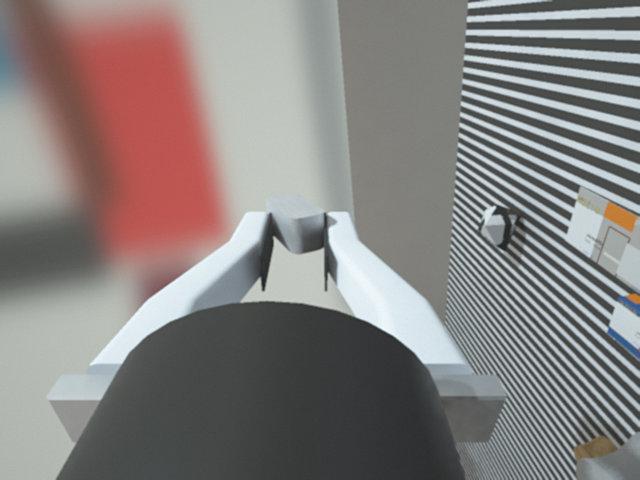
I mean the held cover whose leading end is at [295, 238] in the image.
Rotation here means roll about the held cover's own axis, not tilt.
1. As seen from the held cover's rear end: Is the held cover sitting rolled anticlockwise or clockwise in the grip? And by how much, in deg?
anticlockwise, 27.0°
